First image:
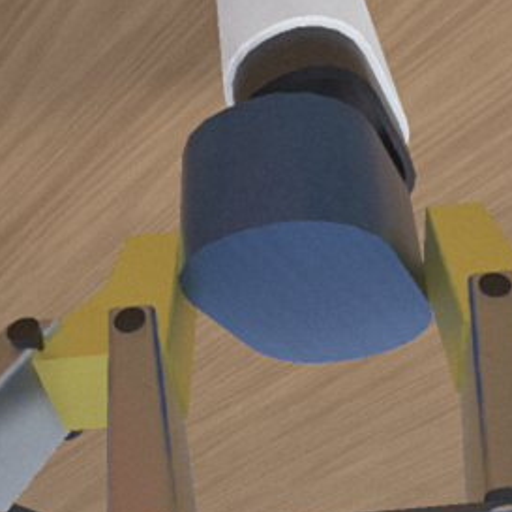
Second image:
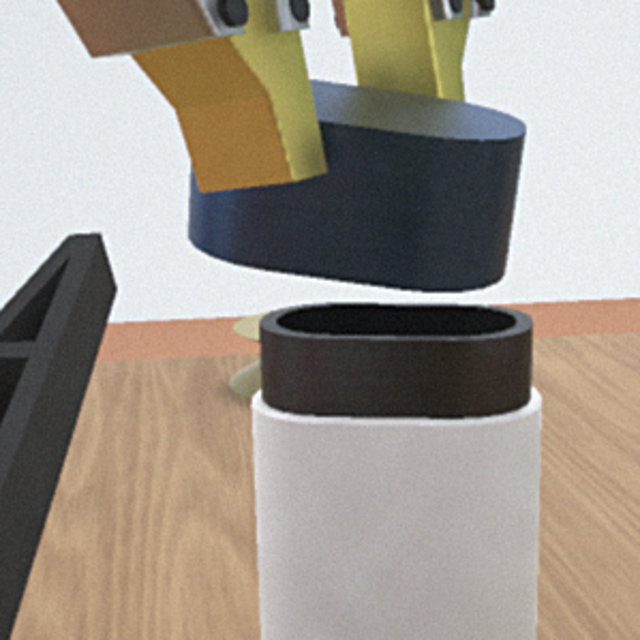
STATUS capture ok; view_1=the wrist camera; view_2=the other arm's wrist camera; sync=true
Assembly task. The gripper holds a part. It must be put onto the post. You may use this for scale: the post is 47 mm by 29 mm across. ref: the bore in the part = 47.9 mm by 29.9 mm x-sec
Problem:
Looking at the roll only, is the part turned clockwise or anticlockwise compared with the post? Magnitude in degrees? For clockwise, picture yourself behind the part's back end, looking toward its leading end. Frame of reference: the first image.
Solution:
1° clockwise
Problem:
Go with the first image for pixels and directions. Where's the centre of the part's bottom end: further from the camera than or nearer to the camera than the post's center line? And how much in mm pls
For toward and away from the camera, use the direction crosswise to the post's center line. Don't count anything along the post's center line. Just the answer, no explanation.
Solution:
5.9 mm nearer
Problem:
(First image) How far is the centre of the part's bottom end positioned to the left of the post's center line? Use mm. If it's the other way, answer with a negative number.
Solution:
6.2
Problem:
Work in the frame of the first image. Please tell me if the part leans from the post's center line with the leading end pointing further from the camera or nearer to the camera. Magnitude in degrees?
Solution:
9° nearer
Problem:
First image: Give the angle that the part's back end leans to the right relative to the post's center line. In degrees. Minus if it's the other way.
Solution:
-5
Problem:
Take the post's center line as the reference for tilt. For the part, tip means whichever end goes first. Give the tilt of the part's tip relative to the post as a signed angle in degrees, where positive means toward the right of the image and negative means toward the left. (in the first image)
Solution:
+5°
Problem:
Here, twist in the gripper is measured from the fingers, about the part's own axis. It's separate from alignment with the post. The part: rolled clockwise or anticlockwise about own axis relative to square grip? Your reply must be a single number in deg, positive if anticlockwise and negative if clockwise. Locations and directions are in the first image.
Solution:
21
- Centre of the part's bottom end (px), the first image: x=304, y=188
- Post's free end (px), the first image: x=330, y=159
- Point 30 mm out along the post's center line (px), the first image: x=356, y=272
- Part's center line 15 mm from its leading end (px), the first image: x=310, y=257
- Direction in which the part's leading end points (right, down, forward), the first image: [-0.06, -0.84, 0.54]
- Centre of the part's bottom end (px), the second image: x=349, y=250
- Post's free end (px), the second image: x=397, y=319
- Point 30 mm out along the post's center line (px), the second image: x=395, y=143
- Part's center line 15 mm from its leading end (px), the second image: x=358, y=162
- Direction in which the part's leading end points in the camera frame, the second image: [-0.14, 0.92, 0.36]
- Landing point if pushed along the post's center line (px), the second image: x=351, y=324
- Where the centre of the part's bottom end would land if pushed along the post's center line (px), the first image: x=296, y=144
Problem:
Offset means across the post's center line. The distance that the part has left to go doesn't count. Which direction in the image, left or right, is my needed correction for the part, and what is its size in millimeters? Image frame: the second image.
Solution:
Right, 7.9 mm
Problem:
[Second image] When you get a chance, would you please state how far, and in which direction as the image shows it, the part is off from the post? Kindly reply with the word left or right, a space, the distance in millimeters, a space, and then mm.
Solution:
left 7.9 mm
